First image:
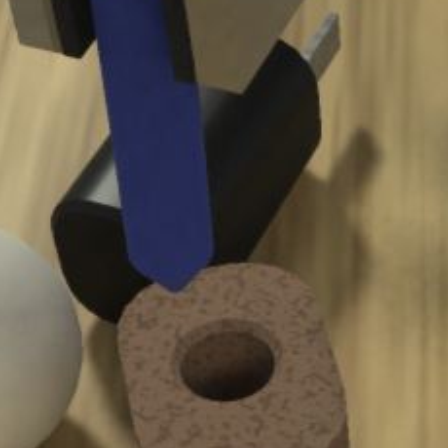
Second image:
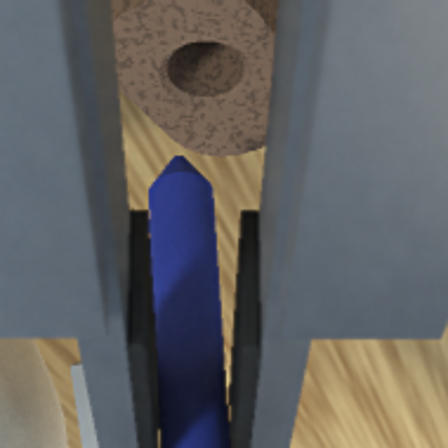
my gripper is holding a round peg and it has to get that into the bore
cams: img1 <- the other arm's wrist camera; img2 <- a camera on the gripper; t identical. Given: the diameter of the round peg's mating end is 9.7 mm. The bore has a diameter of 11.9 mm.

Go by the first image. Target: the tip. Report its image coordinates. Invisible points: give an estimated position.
[175, 286]
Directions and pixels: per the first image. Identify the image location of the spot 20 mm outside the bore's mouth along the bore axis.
[207, 240]
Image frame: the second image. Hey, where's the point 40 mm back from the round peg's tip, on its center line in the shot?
[192, 400]
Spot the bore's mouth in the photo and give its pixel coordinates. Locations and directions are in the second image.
[205, 75]
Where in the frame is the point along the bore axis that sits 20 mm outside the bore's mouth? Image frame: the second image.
[205, 187]
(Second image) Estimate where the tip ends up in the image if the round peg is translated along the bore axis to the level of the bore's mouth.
[179, 85]
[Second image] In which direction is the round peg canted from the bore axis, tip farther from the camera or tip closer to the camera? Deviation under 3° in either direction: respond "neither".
neither
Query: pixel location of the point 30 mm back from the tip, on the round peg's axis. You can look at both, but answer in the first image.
[150, 78]
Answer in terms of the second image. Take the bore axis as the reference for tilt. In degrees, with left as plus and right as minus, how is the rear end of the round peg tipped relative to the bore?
-3°
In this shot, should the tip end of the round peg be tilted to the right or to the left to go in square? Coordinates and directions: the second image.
It should be tilted to the right.
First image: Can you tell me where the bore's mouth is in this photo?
[226, 359]
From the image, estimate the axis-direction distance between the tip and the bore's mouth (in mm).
13.6 mm
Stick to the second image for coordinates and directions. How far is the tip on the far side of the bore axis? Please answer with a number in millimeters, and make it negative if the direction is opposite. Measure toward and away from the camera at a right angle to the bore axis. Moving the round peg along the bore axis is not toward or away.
+2.3
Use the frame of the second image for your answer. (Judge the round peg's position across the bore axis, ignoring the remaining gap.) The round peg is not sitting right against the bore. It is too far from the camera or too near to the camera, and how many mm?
Too far from the camera, by 2.3 mm.
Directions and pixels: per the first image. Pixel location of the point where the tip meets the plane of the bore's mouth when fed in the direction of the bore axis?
[189, 364]
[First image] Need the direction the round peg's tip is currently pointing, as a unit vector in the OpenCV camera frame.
[-0.02, 0.58, 0.81]
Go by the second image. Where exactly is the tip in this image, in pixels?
[179, 160]
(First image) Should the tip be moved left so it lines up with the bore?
No
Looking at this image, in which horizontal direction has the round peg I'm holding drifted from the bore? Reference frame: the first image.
To the left.
